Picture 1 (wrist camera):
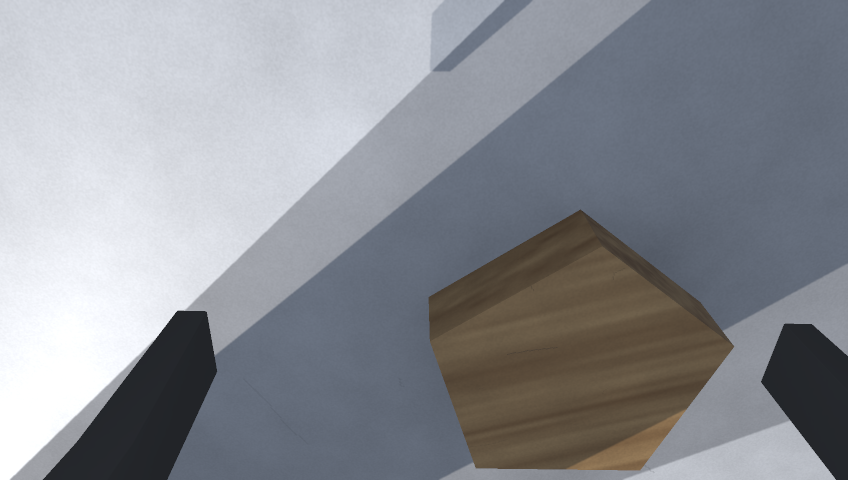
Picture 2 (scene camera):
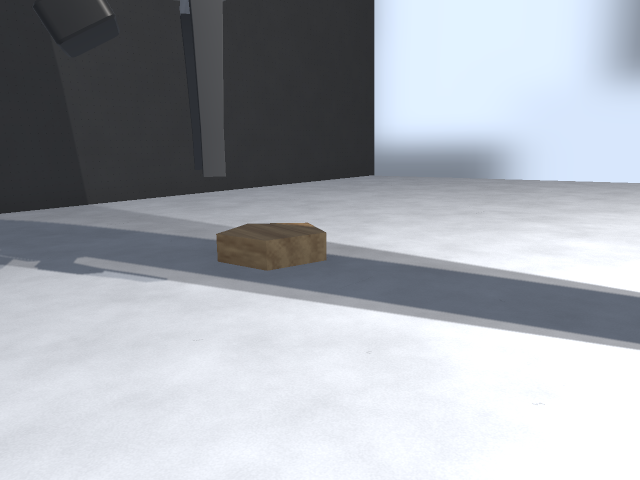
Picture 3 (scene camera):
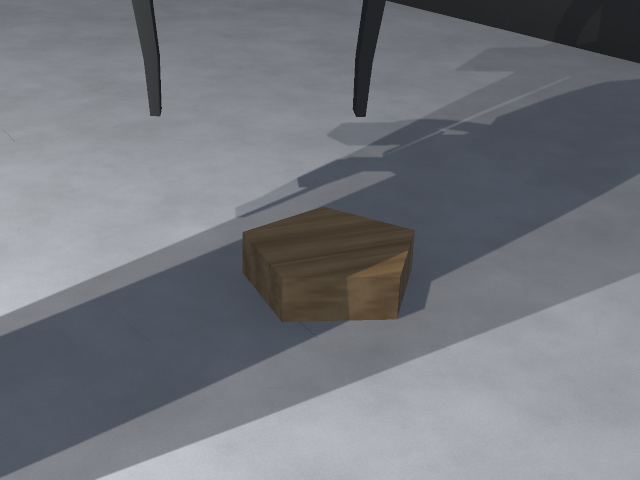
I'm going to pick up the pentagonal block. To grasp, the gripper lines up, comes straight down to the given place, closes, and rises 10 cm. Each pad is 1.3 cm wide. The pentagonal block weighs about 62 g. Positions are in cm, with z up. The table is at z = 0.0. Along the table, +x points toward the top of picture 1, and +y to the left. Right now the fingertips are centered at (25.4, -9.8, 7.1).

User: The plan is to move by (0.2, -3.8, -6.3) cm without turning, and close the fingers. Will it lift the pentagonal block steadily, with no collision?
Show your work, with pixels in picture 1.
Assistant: Open fingertips: (431, 187) and (789, 197)
Their height above the table: 0.8 cm
Way in: clear.
Between the pads: nothing. They close 0.2 cm to the side of it.
Answer: No.

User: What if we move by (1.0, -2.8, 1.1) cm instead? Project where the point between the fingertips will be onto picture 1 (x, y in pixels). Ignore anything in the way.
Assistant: (700, 340)

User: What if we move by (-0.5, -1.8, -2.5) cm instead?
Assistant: (565, 291)
